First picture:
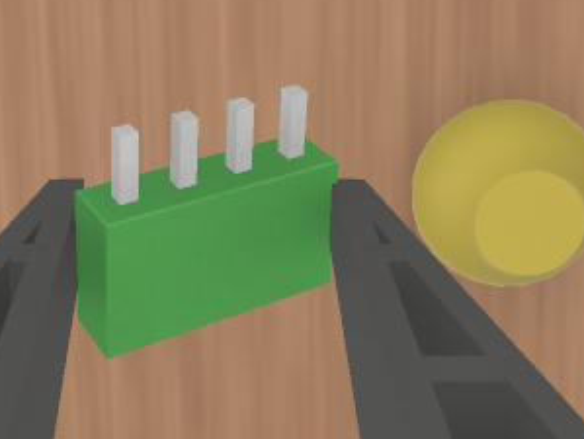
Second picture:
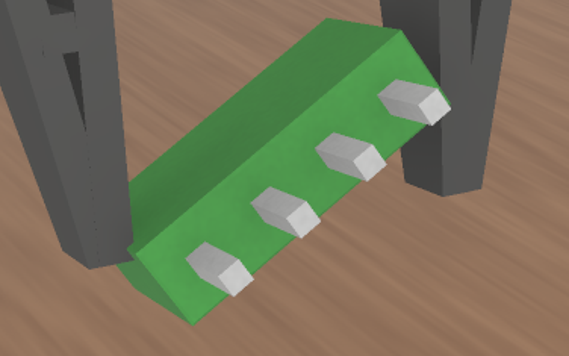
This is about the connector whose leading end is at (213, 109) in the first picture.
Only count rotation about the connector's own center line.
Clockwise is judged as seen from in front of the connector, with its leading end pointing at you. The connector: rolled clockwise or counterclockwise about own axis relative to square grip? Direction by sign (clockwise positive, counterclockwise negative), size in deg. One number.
-30
